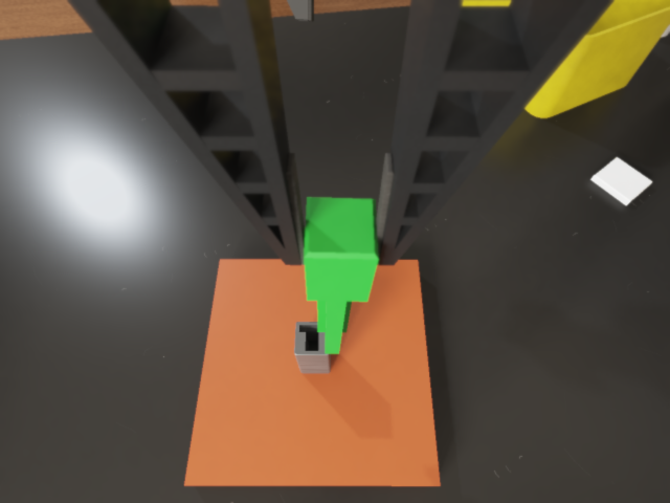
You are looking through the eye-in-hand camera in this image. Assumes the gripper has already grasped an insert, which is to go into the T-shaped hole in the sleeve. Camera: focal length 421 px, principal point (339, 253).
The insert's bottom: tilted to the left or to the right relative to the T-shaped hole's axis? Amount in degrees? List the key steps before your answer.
Bottom at (332, 339)
50 mm back along its center line: (335, 293)
If it were straight, that would be at (329, 293)
The difference has a component of 6.0 px to the right
At about 2.99 px/mm, that's 6.0 / 2.99 = 2.0 mm
Its top leans asin(2.0 / 50) = 2° that way, so its bottom points to the left
Answer: 2° left

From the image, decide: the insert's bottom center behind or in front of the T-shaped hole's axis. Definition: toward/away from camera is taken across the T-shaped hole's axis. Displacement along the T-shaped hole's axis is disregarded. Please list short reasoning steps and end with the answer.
Bottom at (332, 339), T-shaped hole at (312, 337)
Gap along the axis ≈ 21.6 mm
Pushed straight in, it lands at (332, 352)
Its miss has a component of 17.8 px toward the viewer
Scale that way ≈ 2.01 px/mm
Offset = 17.8 / 2.01 = 8.9 mm
Answer: in front

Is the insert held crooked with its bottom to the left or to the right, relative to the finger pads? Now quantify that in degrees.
2° left

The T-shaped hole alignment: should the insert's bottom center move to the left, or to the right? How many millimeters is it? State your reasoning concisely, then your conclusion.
Bottom at (332, 339), T-shaped hole at (312, 337)
Gap along the axis ≈ 21.6 mm
Pushed straight in, it lands at (332, 352)
Its miss has a component of 18.6 px to the right
Scale that way ≈ 2.06 px/mm
Offset = 18.6 / 2.06 = 9.0 mm
Answer: 9.0 mm left

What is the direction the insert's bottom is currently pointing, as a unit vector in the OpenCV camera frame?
[-0.04, 0.48, 0.87]
